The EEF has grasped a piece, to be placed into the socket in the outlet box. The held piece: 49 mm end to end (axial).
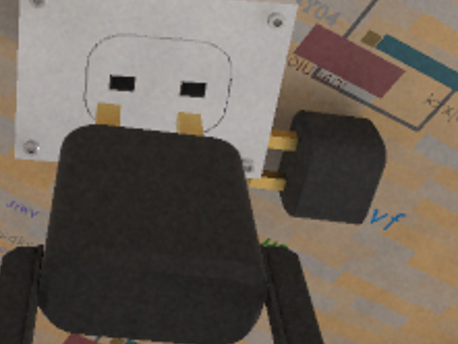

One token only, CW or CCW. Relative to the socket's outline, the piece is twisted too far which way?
CW
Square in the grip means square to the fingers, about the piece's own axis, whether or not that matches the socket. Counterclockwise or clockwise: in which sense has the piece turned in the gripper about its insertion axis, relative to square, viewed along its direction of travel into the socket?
Clockwise
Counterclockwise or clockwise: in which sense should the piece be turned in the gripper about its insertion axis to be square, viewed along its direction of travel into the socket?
Counterclockwise
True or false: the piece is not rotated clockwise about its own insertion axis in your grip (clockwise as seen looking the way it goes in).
False
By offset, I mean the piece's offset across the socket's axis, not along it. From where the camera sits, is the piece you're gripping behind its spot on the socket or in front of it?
In front
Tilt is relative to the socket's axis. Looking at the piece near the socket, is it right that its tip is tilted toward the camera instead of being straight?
Yes
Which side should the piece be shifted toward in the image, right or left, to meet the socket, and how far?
Right, 2.8 mm
